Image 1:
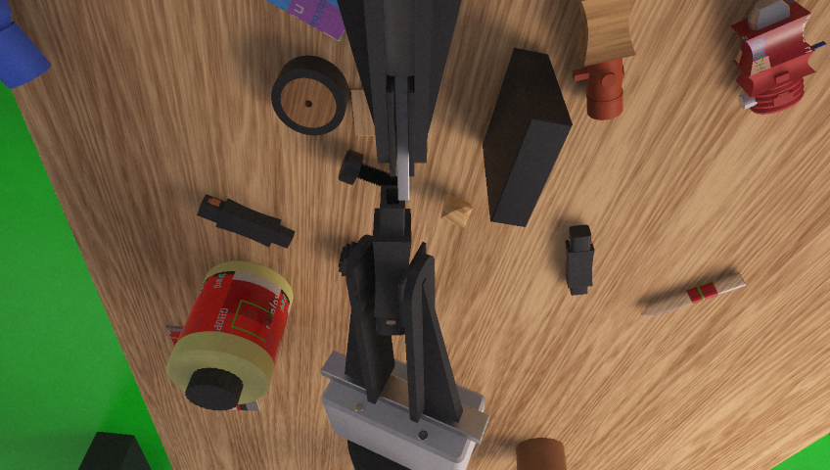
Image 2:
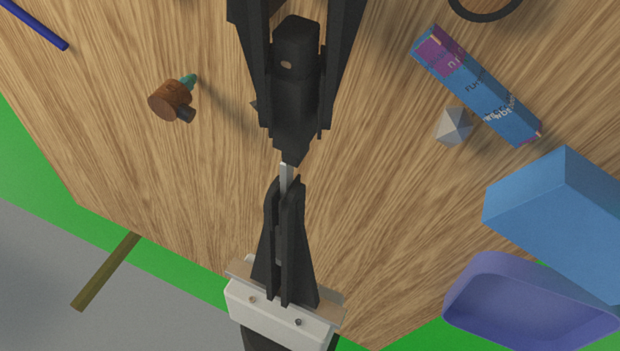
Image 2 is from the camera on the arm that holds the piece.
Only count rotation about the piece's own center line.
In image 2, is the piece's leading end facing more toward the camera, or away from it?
Away
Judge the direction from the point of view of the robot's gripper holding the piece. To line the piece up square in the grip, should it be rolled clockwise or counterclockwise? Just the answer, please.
Counterclockwise
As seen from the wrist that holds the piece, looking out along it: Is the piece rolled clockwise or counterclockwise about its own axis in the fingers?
Clockwise
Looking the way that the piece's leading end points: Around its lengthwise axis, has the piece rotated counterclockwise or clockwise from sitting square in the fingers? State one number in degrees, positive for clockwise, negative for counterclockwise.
+26
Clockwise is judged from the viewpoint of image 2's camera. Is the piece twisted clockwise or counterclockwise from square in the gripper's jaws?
Clockwise
